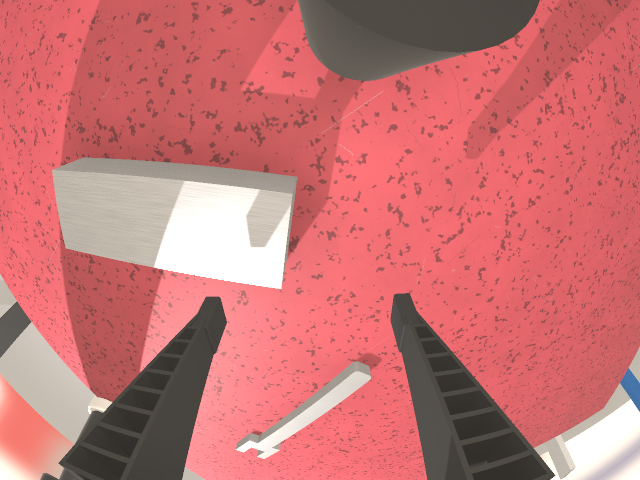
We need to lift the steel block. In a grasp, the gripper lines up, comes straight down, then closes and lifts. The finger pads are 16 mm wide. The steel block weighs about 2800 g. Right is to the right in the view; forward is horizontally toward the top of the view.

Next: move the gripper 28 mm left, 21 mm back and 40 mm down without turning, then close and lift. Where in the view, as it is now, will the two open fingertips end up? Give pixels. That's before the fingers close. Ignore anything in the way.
[206, 295] and [334, 295]

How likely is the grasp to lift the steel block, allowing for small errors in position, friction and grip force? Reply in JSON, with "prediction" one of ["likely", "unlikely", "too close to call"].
{"prediction": "unlikely"}
